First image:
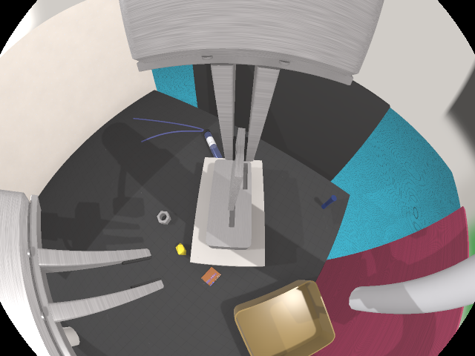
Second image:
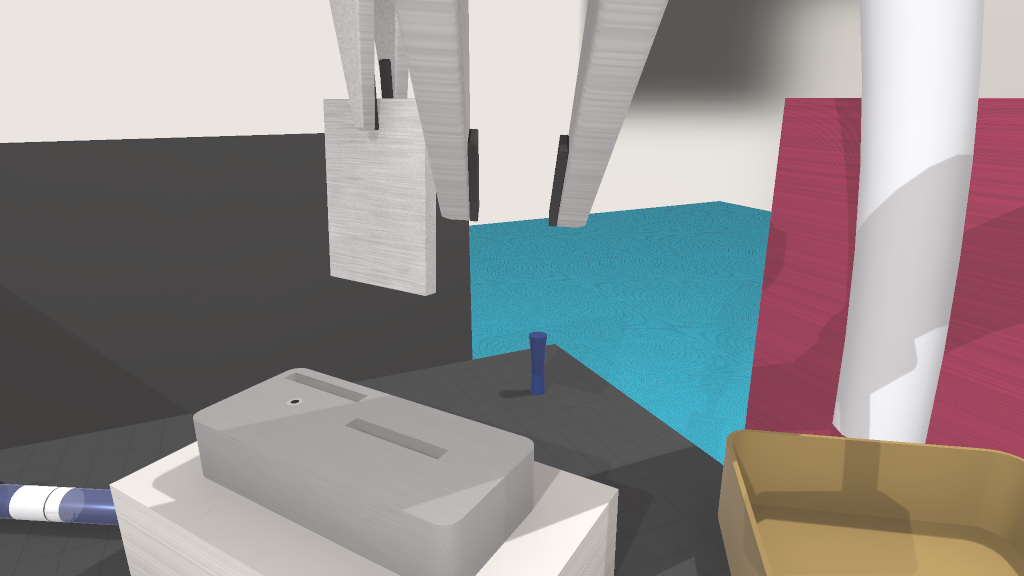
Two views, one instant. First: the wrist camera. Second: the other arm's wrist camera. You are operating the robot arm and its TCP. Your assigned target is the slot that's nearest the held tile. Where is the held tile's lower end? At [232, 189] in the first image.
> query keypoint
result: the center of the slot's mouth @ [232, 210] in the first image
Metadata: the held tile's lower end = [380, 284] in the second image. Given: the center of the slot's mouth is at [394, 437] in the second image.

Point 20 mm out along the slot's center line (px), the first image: [232, 206]
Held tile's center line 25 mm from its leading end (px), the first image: [234, 179]
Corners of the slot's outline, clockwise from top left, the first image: [230, 194], [235, 195], [234, 227], [228, 227]
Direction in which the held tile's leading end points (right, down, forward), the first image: [-0.12, 0.51, 0.85]
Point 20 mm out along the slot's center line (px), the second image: [392, 398]
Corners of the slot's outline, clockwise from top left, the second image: [344, 425], [356, 418], [449, 450], [437, 459]
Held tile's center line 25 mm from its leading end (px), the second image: [379, 225]
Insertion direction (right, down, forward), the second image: [0.01, 0.95, 0.30]
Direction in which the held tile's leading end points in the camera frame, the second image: [-0.03, 0.97, 0.24]
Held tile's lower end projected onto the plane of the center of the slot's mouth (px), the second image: [392, 439]
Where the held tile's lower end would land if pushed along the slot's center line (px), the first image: [231, 210]
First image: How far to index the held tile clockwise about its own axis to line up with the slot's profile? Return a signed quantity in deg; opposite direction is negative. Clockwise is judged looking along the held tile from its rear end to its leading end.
-1
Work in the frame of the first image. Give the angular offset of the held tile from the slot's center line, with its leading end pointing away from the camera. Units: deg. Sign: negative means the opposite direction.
0
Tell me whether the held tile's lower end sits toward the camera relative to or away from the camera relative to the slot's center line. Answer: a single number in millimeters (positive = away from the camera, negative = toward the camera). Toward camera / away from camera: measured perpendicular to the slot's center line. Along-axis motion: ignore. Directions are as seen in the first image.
-0.2
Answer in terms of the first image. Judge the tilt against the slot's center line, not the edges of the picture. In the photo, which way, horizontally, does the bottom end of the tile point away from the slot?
Left
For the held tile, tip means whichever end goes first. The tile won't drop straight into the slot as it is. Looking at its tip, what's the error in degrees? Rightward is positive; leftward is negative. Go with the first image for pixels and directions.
-4°
